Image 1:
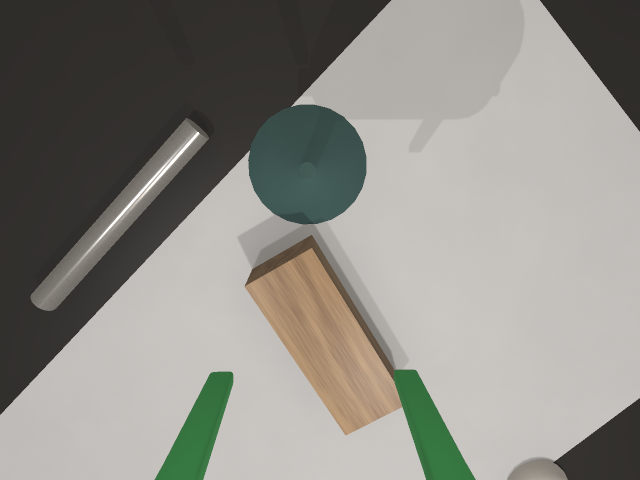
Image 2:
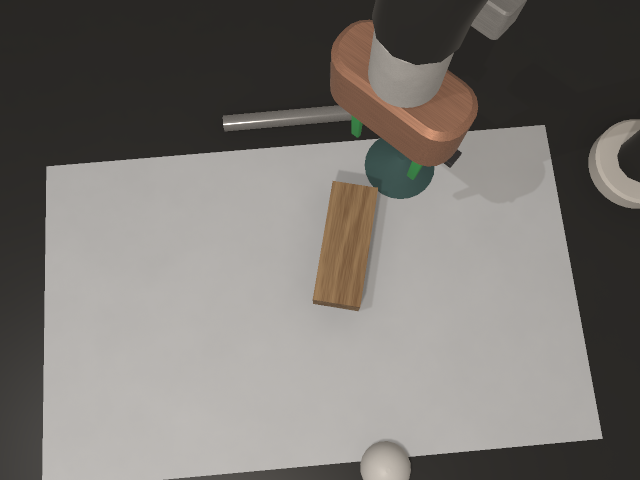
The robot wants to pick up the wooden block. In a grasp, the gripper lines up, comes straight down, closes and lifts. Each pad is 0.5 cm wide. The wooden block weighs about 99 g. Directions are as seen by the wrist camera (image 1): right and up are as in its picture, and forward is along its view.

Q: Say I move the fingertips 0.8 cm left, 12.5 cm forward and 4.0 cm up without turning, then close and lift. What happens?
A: It slips out as the fingers close.
